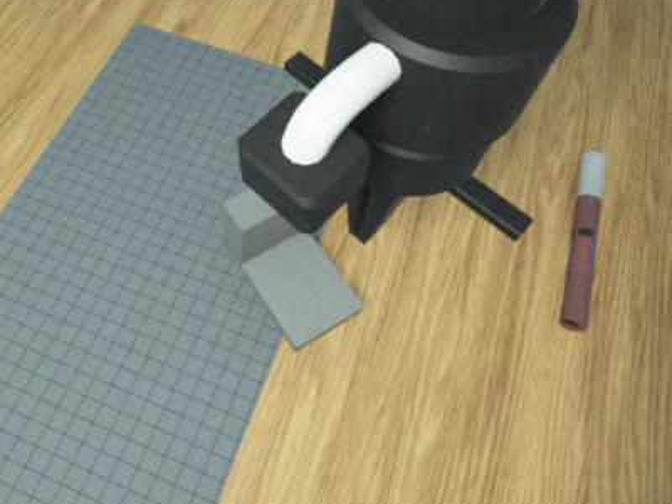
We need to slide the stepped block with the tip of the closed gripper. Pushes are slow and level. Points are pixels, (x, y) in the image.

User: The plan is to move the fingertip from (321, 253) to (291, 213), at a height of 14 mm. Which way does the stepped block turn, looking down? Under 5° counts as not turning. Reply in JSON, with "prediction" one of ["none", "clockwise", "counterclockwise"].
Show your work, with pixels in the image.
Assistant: In the image, it goes mostly up.
The center of mass is at (277, 241). Projected to the push's height, it's at (276, 246).
The push's line passes right of the center of mass.
Pushing up, right of the center of mass, turns it counterclockwise.
Answer: {"prediction": "counterclockwise"}
